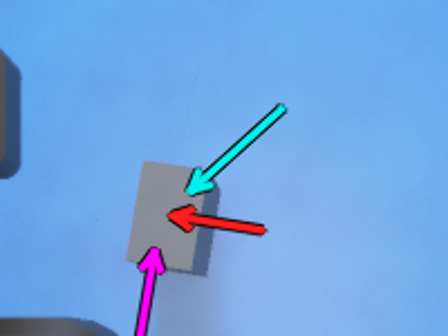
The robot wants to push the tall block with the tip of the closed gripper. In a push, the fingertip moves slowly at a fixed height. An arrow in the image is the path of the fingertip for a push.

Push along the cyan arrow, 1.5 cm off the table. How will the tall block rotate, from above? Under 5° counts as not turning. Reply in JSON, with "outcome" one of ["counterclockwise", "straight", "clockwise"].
{"outcome": "counterclockwise"}
